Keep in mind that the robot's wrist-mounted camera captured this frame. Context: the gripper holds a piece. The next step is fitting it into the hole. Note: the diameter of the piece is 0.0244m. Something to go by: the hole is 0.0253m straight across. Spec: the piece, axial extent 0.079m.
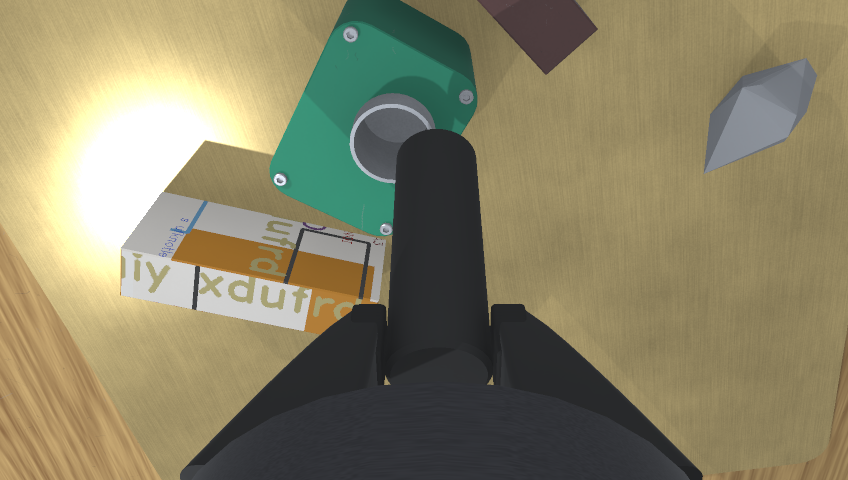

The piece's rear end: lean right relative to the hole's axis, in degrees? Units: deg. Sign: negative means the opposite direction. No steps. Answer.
1
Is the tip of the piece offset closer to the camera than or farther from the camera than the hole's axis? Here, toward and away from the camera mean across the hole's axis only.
closer
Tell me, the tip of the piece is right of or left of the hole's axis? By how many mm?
right, 14.0 mm
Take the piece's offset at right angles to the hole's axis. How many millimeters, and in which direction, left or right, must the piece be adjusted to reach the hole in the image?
14.0 mm, left
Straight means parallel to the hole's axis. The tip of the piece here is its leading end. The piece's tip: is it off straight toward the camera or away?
Toward, by 13°.
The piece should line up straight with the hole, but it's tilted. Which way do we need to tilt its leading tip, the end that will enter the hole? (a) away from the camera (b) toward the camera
a
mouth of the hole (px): (392, 144)
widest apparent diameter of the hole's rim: 78 px
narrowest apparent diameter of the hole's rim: 71 px
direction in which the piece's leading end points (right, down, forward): [0.01, -0.71, 0.71]
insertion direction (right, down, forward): [0.01, -0.53, 0.85]
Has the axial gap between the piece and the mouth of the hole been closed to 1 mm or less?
no
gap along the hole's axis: 13.5 mm
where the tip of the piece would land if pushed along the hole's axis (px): (436, 141)
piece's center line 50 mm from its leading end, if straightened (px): (436, 247)
